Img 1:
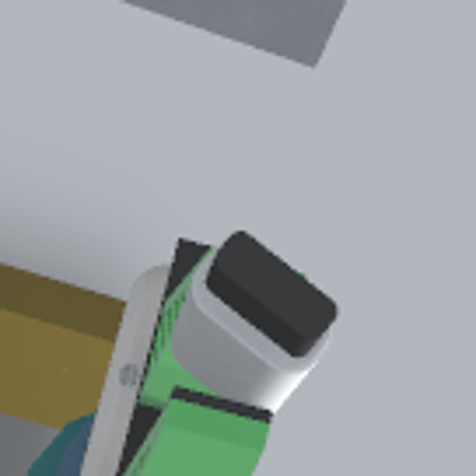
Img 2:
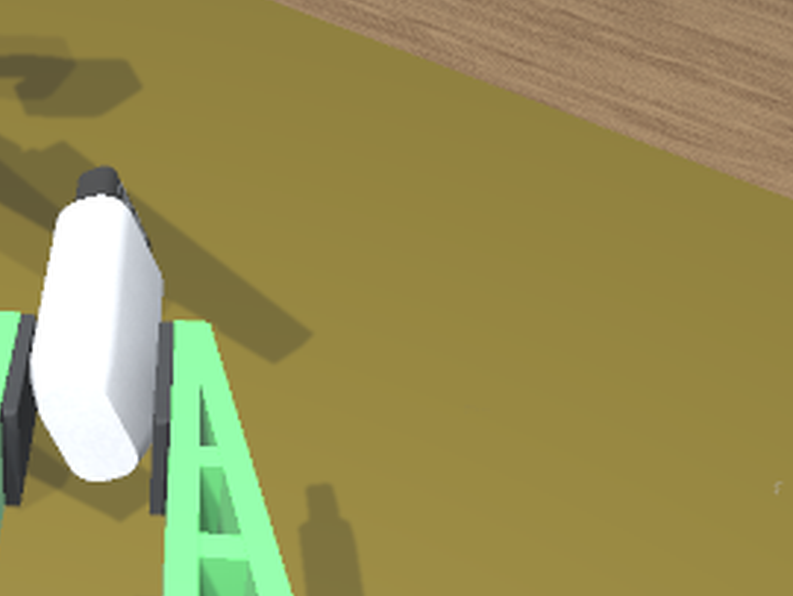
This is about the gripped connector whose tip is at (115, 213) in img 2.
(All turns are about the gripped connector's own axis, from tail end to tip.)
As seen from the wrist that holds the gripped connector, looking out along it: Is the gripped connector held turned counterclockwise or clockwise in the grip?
counterclockwise
